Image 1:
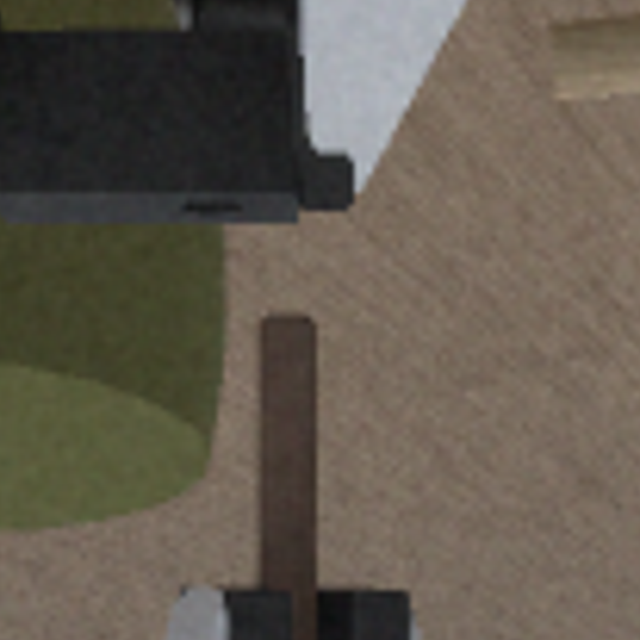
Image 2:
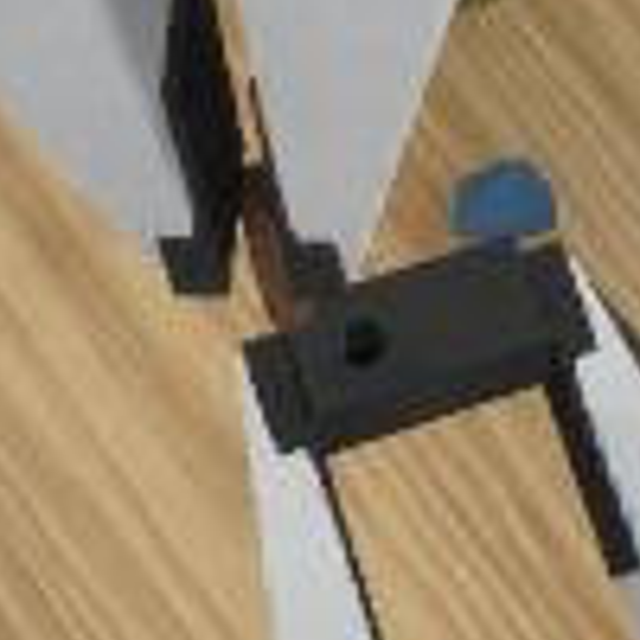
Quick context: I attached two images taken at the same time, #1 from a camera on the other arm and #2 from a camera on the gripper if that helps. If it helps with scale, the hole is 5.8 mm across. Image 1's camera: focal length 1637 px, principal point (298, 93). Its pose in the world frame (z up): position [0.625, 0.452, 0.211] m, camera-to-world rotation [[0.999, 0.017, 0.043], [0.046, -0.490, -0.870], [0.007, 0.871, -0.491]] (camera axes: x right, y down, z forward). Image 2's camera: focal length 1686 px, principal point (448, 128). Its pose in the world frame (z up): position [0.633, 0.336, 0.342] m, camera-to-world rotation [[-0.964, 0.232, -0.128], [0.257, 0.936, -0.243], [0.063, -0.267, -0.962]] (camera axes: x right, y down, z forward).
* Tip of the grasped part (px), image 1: (288, 315)
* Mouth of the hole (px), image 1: (211, 207)
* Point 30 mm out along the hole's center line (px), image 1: (205, 528)
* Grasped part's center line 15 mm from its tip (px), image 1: (287, 474)
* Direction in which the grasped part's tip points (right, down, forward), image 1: [0.00, -0.96, 0.27]
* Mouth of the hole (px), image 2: (363, 343)
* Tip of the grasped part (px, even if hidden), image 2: (289, 309)
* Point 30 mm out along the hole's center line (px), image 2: (350, 235)
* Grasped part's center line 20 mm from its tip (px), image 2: (272, 234)
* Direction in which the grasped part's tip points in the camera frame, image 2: [0.00, 0.48, 0.88]
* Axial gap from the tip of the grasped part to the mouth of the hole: 1.01 cm
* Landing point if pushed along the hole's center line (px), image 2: (296, 342)
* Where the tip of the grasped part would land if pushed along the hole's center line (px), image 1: (288, 213)
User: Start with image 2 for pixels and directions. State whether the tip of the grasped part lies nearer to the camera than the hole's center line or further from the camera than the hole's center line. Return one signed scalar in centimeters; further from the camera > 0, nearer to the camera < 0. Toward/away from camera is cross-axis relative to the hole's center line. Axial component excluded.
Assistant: 0.15
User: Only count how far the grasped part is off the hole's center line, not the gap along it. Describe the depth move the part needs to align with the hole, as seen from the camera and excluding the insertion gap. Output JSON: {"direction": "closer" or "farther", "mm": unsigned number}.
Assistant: {"direction": "closer", "mm": 1.5}
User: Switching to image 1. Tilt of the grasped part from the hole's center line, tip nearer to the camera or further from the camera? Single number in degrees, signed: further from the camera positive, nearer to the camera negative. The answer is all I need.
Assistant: 0
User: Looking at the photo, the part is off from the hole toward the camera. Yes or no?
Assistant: No
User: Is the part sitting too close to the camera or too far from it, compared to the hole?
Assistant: Too far
